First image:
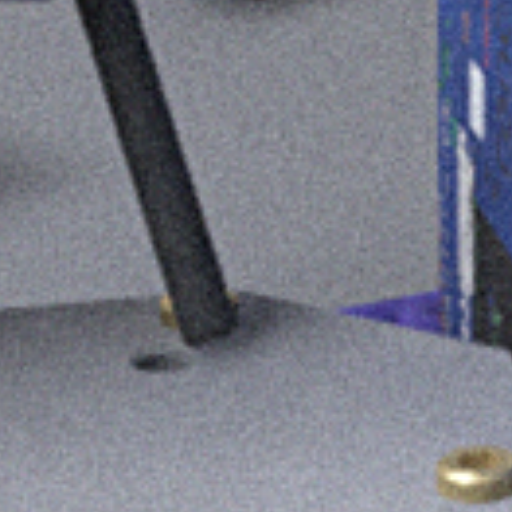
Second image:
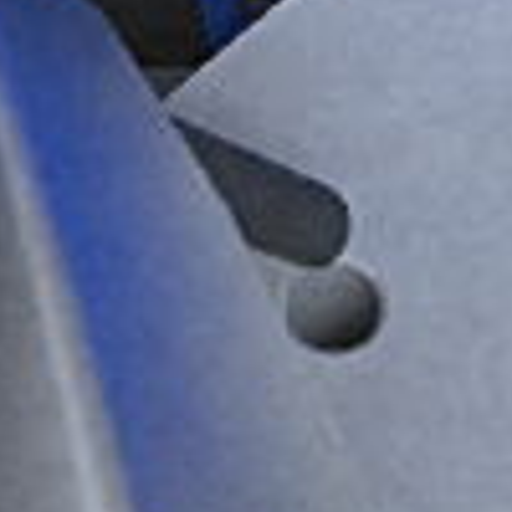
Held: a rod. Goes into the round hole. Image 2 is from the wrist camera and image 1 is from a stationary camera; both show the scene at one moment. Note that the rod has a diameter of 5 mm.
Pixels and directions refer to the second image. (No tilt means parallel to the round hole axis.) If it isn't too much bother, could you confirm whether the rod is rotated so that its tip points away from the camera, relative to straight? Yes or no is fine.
Yes
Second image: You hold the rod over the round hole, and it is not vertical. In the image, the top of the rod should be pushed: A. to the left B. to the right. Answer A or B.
B
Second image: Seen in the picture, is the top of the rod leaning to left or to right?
left
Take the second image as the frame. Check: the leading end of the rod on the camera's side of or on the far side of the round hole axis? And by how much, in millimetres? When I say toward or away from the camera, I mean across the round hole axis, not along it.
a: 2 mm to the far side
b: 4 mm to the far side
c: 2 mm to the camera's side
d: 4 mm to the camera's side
b
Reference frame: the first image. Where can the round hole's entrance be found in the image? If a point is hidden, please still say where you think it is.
(166, 359)
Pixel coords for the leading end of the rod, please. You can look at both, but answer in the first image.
(212, 339)
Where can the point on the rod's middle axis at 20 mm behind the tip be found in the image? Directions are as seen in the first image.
(142, 119)
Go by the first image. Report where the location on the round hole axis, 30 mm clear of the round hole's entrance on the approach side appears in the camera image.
(157, 19)
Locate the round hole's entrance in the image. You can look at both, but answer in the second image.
(332, 302)
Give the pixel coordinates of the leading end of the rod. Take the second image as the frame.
(317, 227)
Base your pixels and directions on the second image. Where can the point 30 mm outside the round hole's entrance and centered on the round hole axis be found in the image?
(268, 12)
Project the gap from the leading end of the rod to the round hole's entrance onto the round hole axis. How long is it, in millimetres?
1 mm
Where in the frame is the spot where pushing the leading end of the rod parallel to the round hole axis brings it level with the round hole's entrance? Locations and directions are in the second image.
(319, 237)
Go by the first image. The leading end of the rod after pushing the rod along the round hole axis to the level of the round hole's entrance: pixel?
(213, 351)
